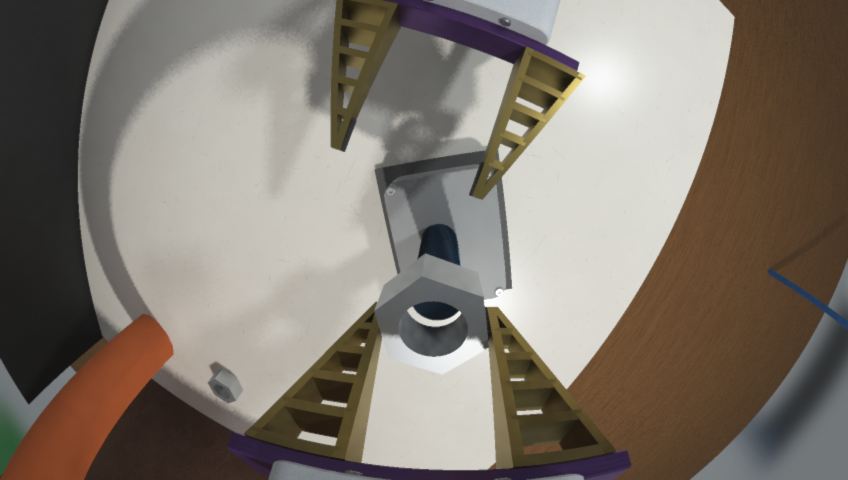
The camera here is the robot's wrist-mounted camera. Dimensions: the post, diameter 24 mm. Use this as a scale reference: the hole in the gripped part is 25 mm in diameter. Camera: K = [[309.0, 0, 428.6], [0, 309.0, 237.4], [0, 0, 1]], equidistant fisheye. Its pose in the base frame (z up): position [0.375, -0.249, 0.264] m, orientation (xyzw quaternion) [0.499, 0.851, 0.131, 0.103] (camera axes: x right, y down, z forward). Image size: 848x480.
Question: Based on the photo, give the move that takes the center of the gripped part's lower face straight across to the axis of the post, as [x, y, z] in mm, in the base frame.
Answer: [0.1, 1.1, 0.0]

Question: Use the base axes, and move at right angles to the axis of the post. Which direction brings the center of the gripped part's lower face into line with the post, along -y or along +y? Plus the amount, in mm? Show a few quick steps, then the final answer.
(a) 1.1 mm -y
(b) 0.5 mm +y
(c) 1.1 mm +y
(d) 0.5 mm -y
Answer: Move right ≈ 0.9 mm, along [-0.45, 0.89, 0.00]
Move farther from the camera ≈ 0.6 mm, along [0.89, 0.45, 0.00]
y: 0.9 × 0.89 + 0.6 × 0.45 = 1.1 mm
Final answer: c

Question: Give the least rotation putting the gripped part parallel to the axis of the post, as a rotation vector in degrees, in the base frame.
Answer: [0, 0, 0]
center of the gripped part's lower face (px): [434, 302]
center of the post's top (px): [437, 299]
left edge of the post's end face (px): [411, 298]
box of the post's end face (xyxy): [411, 276, 462, 320]
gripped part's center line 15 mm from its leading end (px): [433, 322]
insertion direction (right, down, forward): [0.04, -0.32, 0.94]
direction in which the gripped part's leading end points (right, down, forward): [0.04, -0.32, 0.95]
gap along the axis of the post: 3.5 mm
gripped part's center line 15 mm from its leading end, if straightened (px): [433, 322]
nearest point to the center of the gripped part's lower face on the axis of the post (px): [436, 303]
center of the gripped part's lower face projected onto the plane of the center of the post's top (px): [434, 298]
